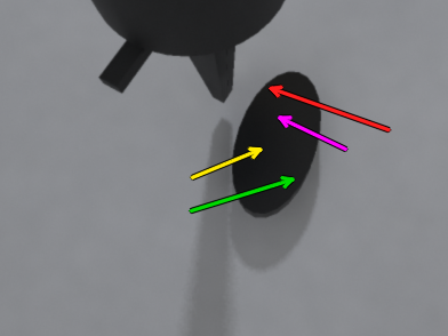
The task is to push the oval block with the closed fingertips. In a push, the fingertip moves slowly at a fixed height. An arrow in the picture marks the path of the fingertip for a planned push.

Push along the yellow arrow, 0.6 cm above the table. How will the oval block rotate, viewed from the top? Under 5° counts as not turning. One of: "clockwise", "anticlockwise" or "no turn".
no turn

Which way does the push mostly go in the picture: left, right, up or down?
right
